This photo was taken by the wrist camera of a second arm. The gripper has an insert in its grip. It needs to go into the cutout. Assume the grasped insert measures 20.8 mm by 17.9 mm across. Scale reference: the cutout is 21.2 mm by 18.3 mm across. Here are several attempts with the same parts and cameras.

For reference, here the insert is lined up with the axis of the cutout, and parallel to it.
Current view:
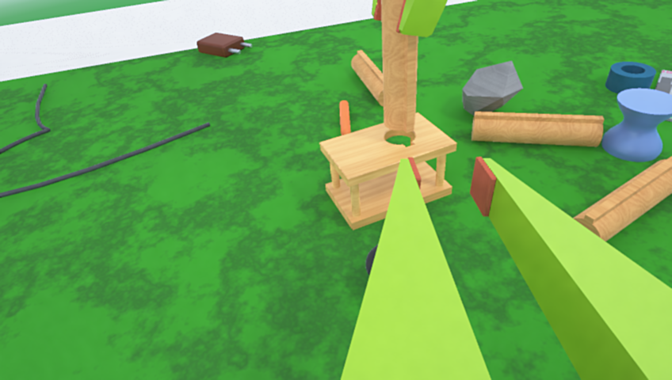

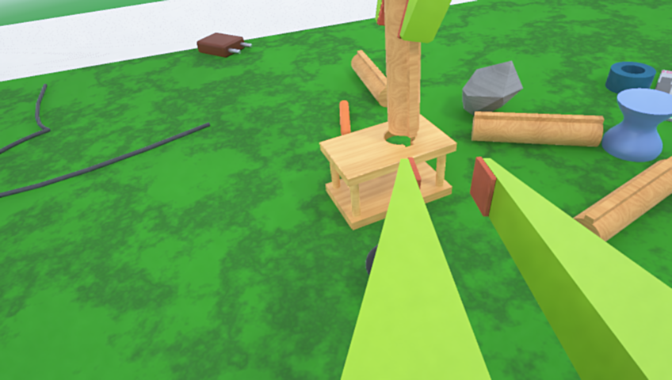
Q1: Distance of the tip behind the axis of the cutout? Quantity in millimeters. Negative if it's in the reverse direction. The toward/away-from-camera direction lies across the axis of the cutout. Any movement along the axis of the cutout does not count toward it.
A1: -1

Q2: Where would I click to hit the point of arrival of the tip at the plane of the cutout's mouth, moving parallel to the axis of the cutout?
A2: (403, 136)

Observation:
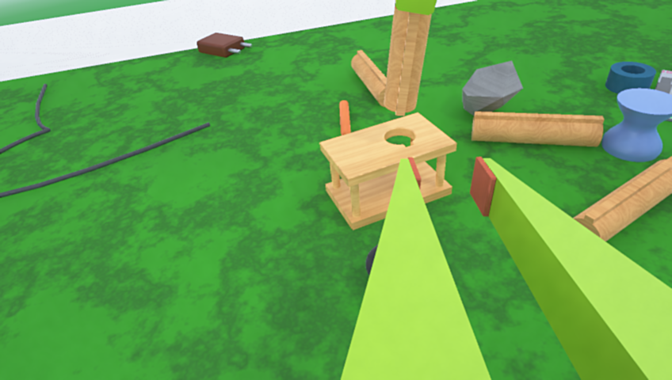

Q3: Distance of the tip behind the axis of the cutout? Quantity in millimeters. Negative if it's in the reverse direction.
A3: 0

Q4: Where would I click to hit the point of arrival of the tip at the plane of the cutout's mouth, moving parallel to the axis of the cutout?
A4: (399, 135)

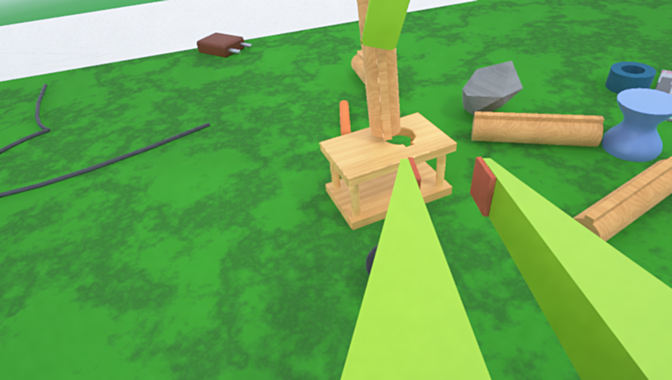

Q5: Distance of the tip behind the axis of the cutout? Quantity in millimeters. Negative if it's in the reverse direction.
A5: 3

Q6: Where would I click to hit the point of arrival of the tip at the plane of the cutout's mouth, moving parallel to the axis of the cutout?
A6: (385, 133)

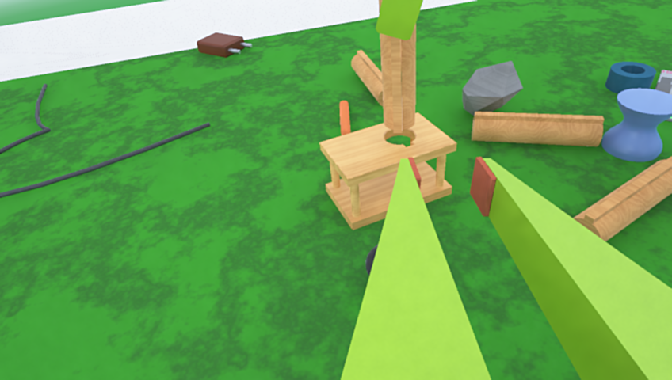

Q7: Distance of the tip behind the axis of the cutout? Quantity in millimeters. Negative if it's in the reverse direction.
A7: 0

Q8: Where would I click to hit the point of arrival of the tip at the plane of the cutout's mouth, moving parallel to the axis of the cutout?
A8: (399, 135)

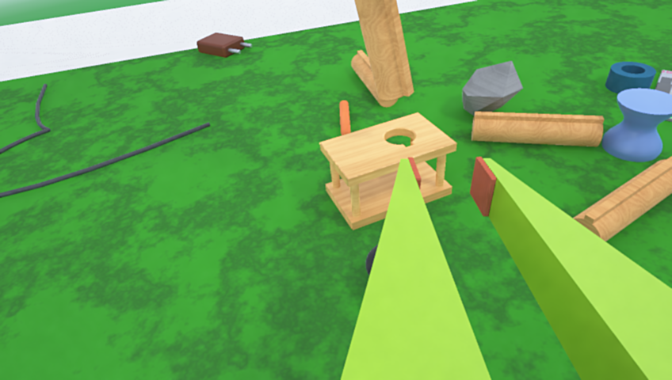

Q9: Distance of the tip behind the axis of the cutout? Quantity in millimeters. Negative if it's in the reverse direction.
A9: -2

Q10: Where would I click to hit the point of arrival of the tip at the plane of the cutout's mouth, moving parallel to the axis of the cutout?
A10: (394, 137)

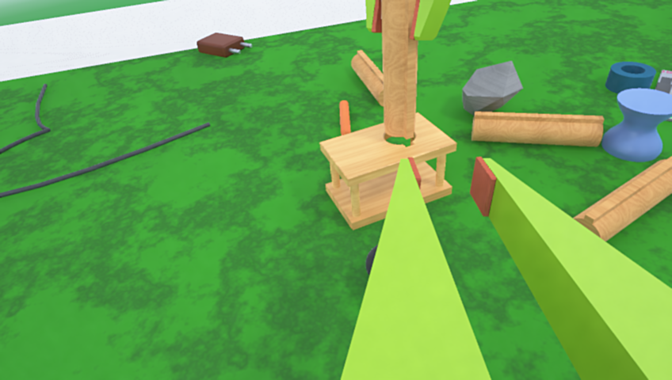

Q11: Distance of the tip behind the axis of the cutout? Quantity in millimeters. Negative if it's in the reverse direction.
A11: 0

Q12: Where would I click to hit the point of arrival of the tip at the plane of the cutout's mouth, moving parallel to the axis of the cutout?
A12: (399, 135)

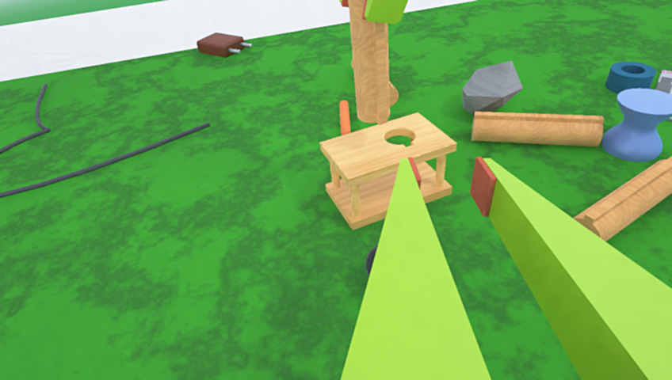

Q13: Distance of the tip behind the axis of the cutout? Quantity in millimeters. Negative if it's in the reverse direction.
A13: -7

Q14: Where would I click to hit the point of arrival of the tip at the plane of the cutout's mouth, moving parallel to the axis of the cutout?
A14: (374, 142)
